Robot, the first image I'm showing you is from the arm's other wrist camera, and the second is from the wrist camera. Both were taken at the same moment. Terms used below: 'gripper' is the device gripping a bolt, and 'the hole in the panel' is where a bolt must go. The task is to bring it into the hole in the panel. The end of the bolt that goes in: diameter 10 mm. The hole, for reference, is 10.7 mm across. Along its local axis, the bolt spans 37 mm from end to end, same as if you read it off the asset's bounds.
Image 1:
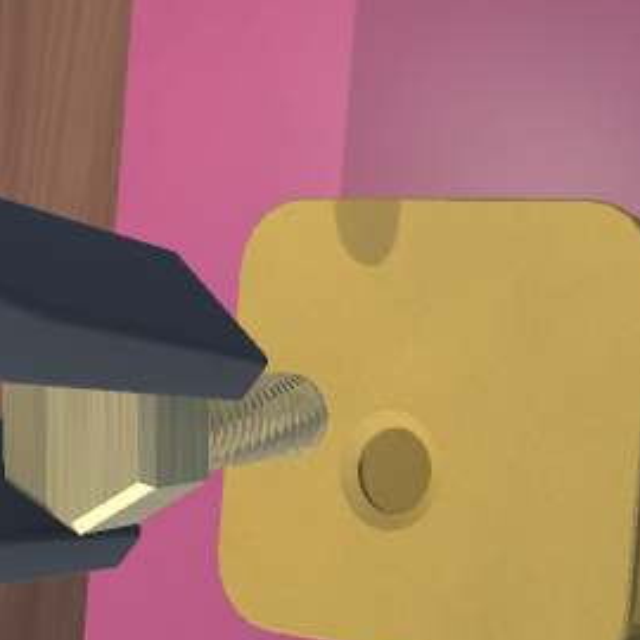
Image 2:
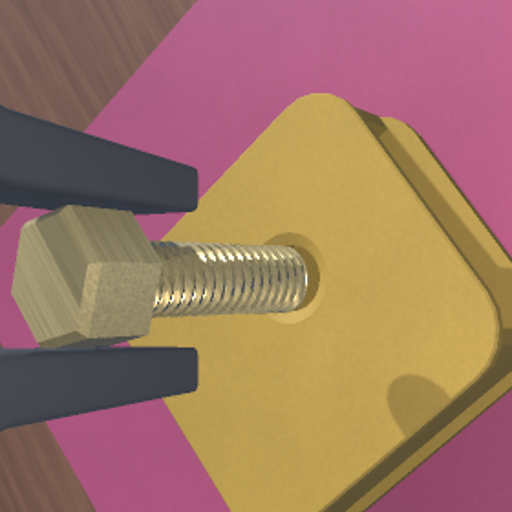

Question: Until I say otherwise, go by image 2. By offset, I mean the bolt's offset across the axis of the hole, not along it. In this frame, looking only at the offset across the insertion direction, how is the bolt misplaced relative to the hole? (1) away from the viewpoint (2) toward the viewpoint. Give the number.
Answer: 2

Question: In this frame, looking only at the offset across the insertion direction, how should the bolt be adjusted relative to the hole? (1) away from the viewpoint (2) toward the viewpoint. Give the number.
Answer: 1

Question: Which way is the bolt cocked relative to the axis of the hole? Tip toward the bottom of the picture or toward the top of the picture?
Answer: Up

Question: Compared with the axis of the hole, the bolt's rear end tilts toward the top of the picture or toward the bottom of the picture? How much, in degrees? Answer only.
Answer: Down, 3 degrees

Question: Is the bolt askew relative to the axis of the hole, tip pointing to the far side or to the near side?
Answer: Near side
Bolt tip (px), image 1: [291, 415]
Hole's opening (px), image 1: [389, 470]
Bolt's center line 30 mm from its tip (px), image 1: [120, 429]
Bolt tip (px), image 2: [286, 279]
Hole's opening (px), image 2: [288, 278]
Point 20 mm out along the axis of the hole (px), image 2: [202, 271]
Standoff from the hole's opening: 12 mm
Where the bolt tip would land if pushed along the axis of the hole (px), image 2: [331, 282]
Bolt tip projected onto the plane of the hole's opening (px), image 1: [353, 419]

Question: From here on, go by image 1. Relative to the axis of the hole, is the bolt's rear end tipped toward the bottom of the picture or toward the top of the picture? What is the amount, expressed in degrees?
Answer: Down, 5 degrees
